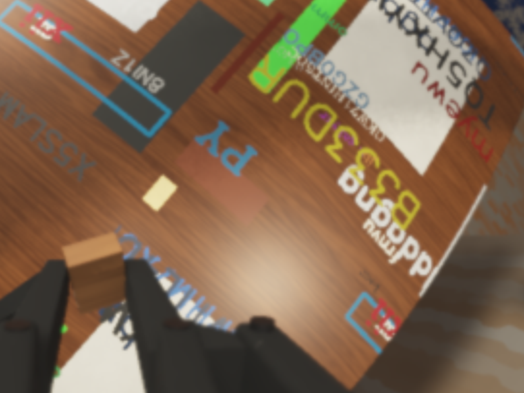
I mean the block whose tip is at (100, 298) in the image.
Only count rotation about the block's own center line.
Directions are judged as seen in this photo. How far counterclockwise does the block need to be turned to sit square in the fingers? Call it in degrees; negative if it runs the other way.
-16
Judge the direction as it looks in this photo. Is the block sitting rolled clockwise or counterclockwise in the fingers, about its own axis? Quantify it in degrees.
counterclockwise, 16 degrees
